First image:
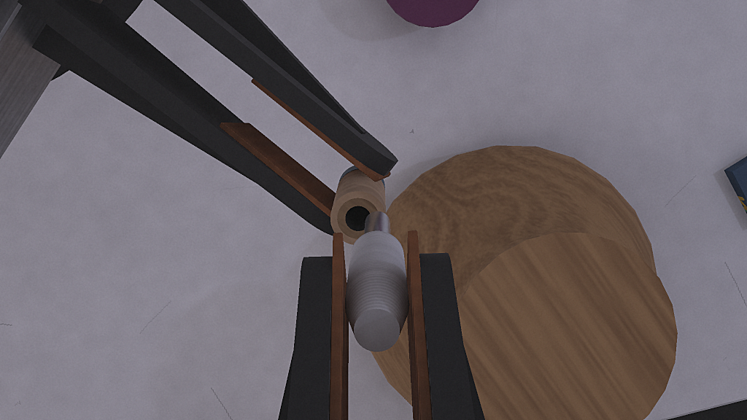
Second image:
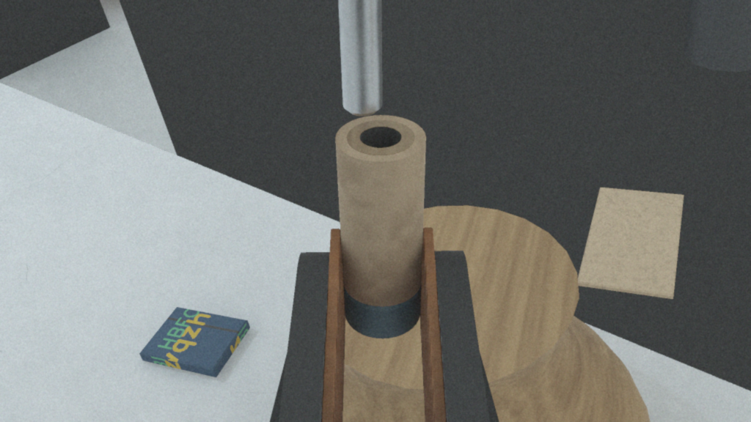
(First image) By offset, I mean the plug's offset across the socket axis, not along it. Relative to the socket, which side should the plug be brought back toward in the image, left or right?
Left

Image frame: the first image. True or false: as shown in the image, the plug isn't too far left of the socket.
True
